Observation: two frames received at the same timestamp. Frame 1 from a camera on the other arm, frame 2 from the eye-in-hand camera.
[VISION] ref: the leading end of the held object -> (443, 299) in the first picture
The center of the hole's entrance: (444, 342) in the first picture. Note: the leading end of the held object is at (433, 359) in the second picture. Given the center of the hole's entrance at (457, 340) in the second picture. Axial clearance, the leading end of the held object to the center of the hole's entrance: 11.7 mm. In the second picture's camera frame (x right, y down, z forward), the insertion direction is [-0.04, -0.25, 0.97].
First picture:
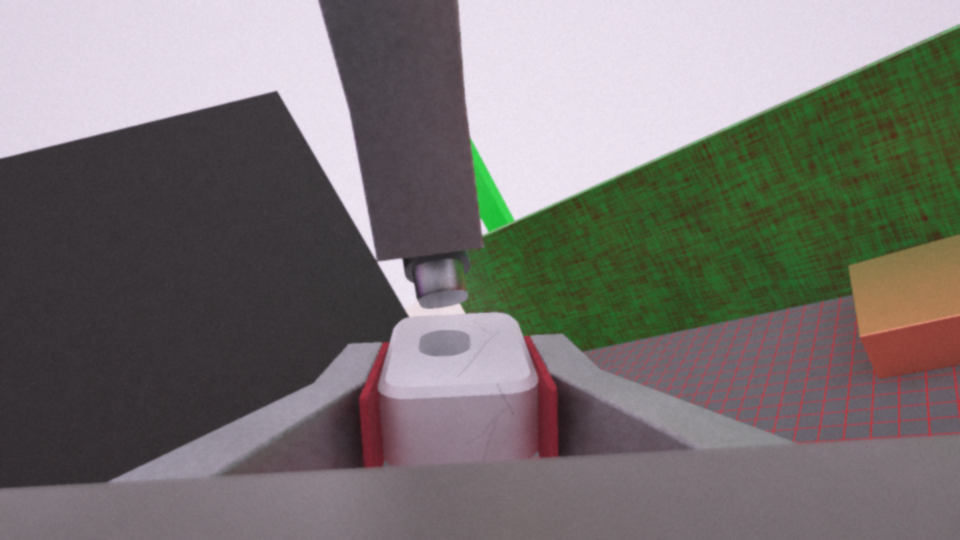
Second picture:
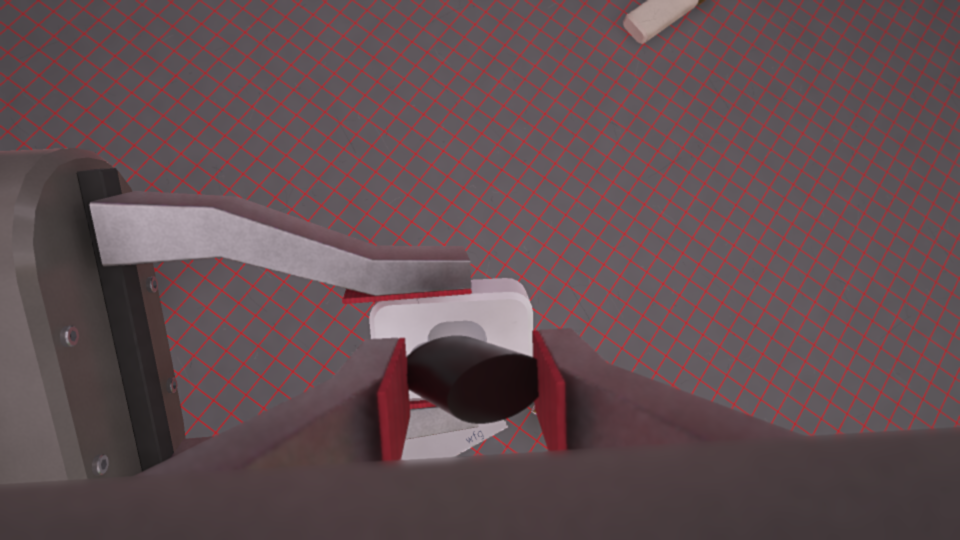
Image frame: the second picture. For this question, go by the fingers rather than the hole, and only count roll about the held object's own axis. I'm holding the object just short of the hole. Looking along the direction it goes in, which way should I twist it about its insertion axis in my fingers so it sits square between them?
Clockwise

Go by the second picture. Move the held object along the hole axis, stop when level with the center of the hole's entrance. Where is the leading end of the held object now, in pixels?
(435, 342)

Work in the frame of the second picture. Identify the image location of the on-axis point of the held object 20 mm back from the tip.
(472, 376)

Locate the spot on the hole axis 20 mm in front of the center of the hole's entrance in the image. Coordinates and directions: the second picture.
(457, 371)

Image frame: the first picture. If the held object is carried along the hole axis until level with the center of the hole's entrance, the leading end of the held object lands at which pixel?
(445, 352)

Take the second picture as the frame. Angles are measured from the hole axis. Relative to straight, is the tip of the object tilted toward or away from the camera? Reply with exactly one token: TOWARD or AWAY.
AWAY

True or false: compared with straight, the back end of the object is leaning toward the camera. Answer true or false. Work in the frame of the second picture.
true

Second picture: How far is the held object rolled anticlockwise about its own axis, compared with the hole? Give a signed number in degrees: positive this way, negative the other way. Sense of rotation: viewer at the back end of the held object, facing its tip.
0

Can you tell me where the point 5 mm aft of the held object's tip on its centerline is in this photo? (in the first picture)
(439, 277)

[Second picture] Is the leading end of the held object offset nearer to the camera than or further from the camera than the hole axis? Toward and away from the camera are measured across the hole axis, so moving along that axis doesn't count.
further

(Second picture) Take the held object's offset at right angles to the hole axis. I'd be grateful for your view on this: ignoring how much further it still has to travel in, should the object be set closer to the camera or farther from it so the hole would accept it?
closer

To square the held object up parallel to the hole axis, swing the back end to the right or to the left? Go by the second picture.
left

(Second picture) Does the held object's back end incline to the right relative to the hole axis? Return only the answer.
yes

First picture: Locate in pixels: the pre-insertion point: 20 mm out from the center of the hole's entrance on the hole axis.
(440, 255)

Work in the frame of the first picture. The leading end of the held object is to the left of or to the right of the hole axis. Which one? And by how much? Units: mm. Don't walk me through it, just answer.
0 mm
